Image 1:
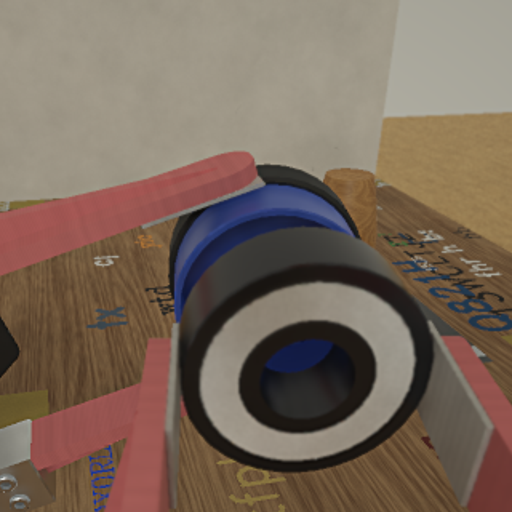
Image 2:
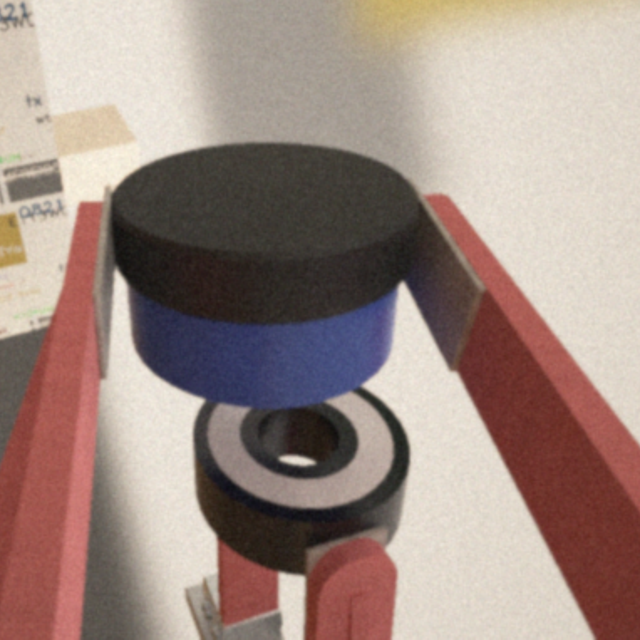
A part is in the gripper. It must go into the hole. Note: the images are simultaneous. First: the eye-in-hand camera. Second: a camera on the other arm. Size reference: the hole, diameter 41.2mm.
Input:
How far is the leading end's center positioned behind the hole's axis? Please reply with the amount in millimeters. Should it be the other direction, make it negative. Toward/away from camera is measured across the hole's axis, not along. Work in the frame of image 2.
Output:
3
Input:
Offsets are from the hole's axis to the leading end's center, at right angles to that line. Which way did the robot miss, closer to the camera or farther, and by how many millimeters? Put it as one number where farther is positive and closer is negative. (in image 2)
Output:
+3 mm
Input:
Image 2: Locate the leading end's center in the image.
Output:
(298, 433)
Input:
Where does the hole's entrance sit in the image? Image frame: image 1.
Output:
(273, 305)
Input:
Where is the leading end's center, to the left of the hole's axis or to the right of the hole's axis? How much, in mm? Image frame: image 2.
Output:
Right, 7 mm
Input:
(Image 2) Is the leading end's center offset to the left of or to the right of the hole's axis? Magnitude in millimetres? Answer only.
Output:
Right, 7 mm
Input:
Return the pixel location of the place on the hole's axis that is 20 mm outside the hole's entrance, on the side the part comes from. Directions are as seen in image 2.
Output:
(258, 416)
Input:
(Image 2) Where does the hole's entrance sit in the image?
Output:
(258, 325)
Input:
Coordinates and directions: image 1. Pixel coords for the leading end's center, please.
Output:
(292, 336)
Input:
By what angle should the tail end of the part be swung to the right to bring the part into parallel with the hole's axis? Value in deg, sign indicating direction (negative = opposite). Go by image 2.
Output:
1
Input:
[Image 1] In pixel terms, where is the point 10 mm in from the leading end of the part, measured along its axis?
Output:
(303, 367)
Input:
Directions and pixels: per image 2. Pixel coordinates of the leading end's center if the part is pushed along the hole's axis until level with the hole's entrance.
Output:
(302, 316)
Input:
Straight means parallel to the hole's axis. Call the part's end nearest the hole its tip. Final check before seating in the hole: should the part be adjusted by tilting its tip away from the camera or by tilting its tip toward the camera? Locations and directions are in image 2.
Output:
It should be adjusted by tilting its tip 2° away from the camera.
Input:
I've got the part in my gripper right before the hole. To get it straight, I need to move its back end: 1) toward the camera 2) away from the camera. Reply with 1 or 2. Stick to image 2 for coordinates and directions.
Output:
1
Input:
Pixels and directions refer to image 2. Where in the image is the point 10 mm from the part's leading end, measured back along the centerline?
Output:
(296, 471)
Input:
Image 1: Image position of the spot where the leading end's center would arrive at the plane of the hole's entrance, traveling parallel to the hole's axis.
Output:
(275, 271)
